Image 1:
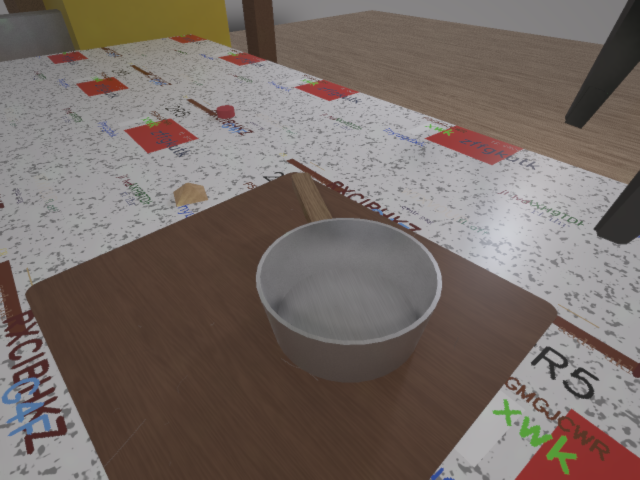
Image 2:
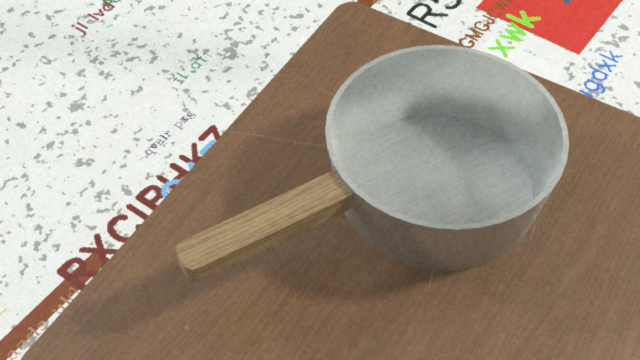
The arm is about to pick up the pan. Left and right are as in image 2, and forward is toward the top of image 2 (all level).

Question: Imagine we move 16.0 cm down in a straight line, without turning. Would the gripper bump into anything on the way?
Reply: No.
